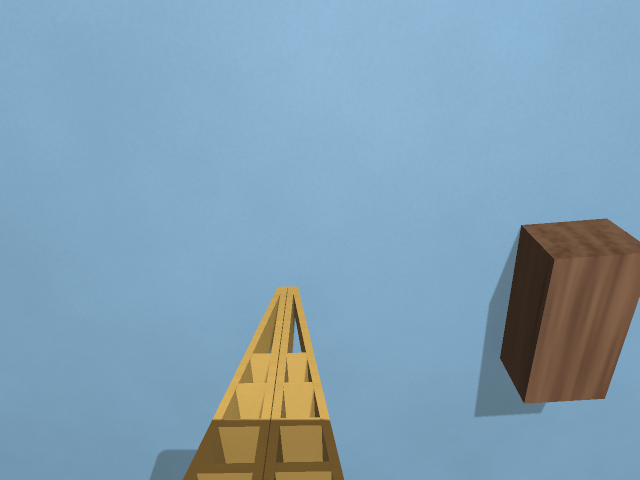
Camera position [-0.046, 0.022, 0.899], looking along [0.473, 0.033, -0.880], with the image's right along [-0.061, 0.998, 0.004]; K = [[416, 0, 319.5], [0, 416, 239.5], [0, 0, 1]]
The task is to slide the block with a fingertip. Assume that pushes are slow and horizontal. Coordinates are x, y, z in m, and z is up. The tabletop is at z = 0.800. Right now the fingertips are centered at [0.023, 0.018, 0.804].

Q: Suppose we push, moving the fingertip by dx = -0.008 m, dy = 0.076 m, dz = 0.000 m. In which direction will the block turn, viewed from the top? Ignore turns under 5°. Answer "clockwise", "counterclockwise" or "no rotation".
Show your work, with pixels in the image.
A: The push goes from [288, 297] to [562, 287].
In the image, it goes mostly right.
The center of mass is at [564, 314]. Projected to the push's height, it's at [555, 303].
The push's line passes above the center of mass.
Pushing right, above the center of mass, turns it clockwise.
Answer: clockwise

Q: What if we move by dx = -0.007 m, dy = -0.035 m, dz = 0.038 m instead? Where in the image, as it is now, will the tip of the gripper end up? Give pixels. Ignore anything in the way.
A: [91, 375]
